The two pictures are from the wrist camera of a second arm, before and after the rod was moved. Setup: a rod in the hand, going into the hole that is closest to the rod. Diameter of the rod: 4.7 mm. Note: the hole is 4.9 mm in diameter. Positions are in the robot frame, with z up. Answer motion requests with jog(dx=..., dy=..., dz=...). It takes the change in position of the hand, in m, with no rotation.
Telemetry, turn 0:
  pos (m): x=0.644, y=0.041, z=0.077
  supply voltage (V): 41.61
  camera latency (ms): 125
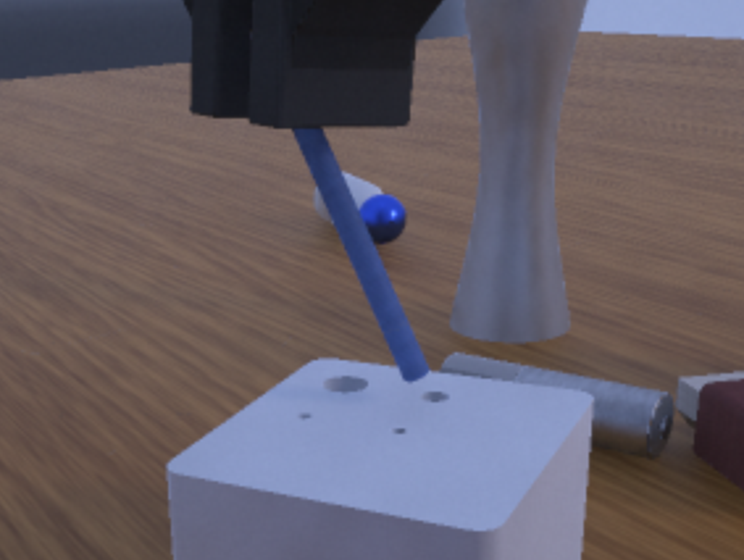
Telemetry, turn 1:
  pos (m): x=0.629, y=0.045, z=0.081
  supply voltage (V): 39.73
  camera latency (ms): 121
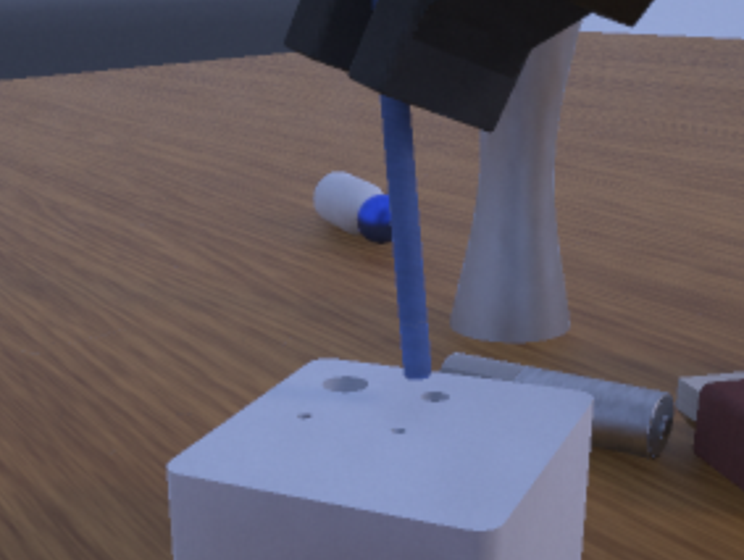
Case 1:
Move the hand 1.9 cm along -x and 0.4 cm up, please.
jog(dx=-0.019, dy=0.000, dz=0.004)

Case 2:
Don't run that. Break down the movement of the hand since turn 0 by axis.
x=-0.015, y=0.004, z=0.004
